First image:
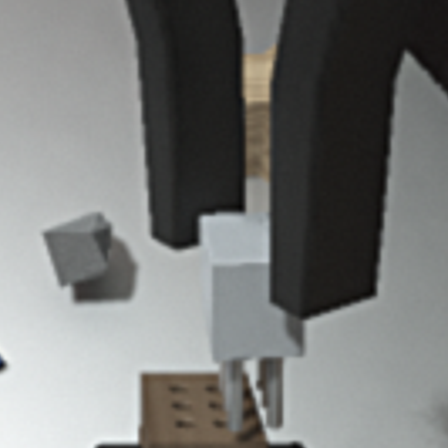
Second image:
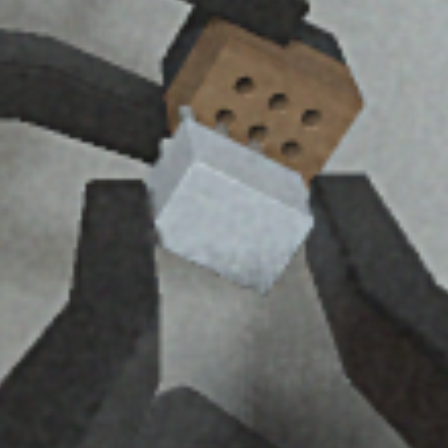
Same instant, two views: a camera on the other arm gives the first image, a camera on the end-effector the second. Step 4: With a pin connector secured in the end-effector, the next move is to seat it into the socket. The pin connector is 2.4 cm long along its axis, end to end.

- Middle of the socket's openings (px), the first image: x=201, y=405
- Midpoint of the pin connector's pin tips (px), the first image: x=250, y=407
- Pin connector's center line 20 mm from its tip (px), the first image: x=250, y=266
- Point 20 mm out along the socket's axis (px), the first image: x=208, y=267
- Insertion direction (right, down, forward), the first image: [-0.01, 0.93, 0.37]
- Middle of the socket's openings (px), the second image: x=268, y=119
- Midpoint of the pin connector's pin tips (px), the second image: x=210, y=146
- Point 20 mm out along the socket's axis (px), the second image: x=290, y=194
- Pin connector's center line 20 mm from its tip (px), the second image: x=227, y=215
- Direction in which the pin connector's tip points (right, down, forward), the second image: [-0.01, -0.27, 0.96]
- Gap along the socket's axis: 3 mm
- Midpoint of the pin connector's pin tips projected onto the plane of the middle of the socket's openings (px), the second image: x=208, y=137
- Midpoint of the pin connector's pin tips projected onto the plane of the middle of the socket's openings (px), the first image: x=248, y=424

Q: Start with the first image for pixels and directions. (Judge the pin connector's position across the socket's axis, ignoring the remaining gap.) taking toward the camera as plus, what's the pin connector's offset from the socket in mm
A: +5 mm

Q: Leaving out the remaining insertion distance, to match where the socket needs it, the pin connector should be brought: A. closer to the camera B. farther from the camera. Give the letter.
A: B

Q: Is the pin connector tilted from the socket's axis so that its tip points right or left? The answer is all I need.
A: Right

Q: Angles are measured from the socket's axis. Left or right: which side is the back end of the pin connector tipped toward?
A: Left

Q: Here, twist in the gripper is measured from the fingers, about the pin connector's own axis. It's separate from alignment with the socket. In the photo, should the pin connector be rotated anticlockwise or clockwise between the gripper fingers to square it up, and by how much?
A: It should be rotated 30° anticlockwise between the fingers.

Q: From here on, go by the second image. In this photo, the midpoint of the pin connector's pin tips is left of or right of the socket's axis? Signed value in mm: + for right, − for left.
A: -8
